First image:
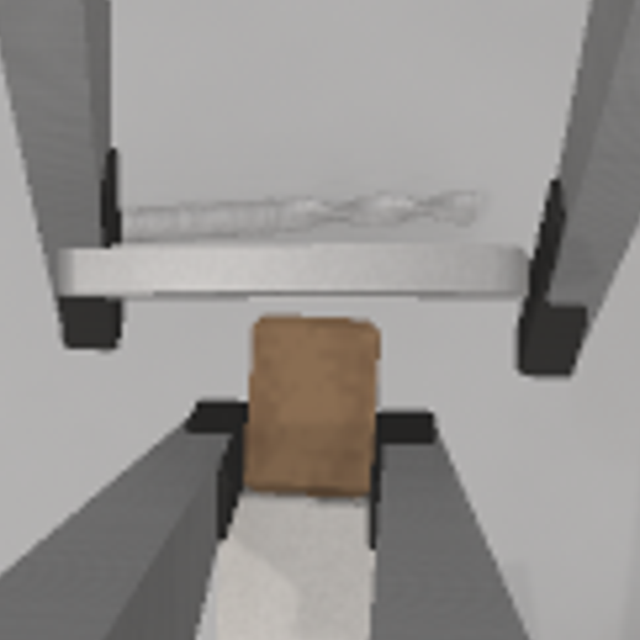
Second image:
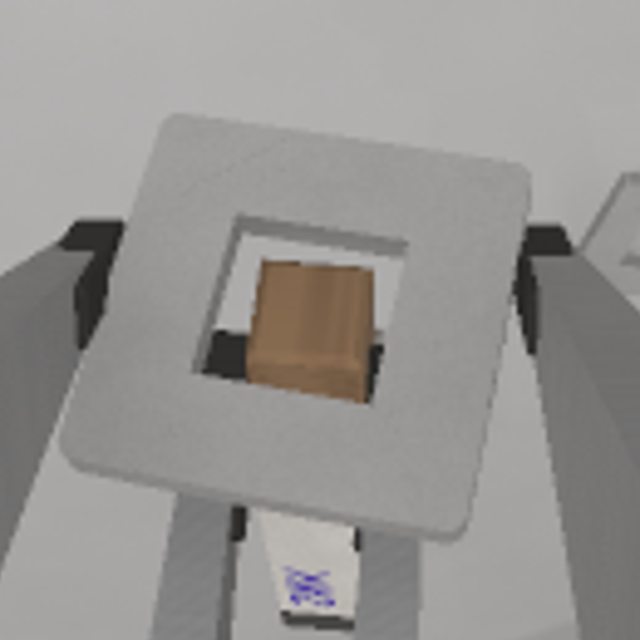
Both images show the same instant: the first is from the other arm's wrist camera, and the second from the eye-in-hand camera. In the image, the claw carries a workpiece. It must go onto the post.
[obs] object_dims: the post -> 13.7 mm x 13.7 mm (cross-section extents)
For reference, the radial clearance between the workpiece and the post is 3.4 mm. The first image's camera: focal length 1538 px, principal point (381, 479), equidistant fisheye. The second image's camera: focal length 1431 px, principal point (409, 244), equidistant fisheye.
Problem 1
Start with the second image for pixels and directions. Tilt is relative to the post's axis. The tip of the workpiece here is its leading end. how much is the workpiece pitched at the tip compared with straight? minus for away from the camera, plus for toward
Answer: -2°
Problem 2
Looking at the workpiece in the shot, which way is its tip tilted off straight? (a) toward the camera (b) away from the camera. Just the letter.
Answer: b
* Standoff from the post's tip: 2.3 mm
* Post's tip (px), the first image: (319, 319)
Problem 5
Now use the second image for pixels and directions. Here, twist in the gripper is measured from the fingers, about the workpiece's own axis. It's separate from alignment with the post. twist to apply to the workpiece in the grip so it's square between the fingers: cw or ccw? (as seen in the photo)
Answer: ccw
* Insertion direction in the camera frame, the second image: [-0.01, 0.52, 0.86]
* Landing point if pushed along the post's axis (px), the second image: (306, 333)
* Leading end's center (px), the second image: (305, 324)
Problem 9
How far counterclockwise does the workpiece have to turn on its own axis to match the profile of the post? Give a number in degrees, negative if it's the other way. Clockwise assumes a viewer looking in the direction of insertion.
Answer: 7
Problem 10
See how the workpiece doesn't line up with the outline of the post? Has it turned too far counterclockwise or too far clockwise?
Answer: clockwise
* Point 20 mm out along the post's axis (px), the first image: (330, 141)
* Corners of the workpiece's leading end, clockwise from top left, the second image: (172, 132), (533, 186), (463, 548), (63, 469)
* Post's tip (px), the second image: (310, 308)
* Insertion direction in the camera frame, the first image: [-0.06, 1.00, 0.06]
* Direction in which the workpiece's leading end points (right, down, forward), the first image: [0.00, 0.99, 0.11]
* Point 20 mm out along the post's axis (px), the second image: (301, 216)
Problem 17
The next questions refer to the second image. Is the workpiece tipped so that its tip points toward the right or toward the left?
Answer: Its tip points toward the right.
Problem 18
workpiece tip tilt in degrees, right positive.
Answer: 3
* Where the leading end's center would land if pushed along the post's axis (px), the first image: (317, 317)
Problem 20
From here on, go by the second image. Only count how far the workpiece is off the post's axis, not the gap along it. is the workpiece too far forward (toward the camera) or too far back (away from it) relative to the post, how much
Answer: too far forward, 3.2 mm
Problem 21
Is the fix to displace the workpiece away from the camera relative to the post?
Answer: Yes
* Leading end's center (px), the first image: (318, 296)
